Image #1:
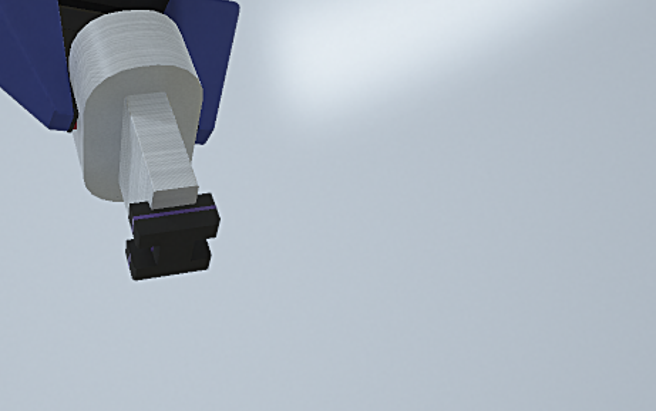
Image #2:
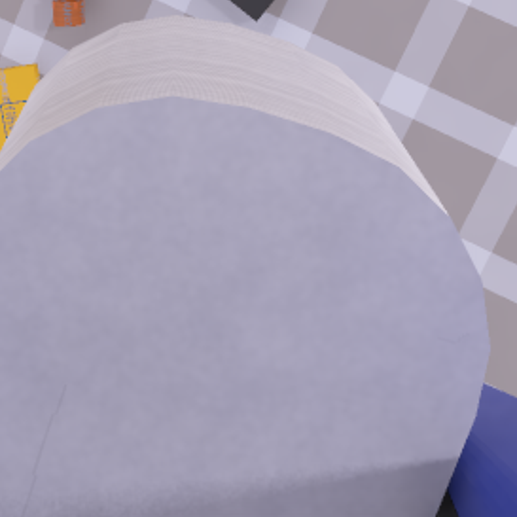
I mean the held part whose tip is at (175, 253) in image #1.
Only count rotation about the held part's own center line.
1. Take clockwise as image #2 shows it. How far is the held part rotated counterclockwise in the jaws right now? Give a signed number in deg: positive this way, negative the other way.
-17.7

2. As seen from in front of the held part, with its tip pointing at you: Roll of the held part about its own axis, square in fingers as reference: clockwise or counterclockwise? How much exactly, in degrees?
counterclockwise, 17.7°

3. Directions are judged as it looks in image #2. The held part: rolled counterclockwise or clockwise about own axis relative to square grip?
clockwise

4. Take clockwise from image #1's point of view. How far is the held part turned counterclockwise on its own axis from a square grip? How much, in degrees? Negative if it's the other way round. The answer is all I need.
17.7
